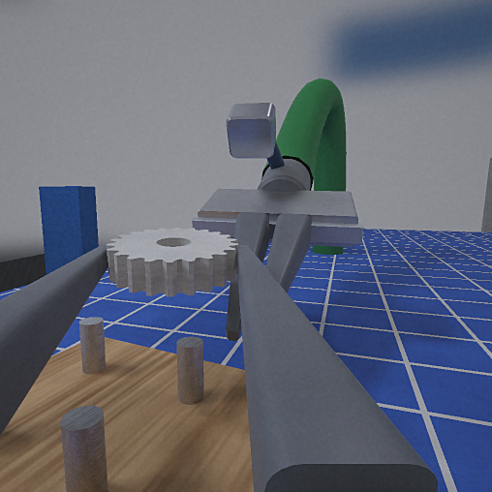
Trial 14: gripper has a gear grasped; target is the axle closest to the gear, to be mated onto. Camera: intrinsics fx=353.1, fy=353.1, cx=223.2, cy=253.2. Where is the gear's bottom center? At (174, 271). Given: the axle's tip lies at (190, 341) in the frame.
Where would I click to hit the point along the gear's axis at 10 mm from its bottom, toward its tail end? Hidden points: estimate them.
(174, 250)

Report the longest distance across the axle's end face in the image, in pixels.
26 px

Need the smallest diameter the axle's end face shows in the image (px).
11 px

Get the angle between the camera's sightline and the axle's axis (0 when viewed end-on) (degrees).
66.6 degrees

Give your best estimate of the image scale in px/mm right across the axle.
2.2

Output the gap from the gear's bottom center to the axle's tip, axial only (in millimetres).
31 mm

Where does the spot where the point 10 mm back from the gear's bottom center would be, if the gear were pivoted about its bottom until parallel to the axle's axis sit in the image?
(174, 249)

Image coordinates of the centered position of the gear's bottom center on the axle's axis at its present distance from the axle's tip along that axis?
(188, 274)

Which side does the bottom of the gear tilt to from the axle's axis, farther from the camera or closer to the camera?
farther

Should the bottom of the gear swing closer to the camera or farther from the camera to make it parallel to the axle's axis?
closer

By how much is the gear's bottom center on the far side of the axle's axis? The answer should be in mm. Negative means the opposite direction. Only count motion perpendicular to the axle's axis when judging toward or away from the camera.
+8

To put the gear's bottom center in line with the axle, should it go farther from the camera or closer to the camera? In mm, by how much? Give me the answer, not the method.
closer, 8 mm

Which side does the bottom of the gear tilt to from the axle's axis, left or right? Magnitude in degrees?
left, 0.2 degrees
